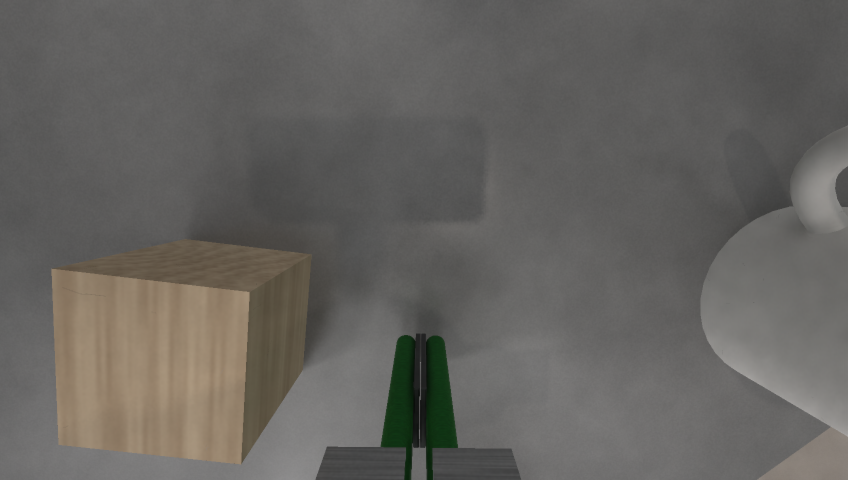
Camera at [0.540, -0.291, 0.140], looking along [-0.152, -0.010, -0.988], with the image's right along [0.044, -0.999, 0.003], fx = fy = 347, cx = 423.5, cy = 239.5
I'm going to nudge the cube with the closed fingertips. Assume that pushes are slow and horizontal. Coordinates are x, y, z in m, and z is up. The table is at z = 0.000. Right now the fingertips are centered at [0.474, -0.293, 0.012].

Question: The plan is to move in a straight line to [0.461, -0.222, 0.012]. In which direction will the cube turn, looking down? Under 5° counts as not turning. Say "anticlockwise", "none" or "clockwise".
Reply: clockwise

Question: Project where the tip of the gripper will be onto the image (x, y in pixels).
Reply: [239, 378]

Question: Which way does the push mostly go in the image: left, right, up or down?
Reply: left

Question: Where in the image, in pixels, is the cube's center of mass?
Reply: [208, 332]

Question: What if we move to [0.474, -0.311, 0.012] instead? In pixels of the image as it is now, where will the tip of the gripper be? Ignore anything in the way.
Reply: [465, 359]

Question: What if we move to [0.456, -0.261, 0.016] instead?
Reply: [336, 401]
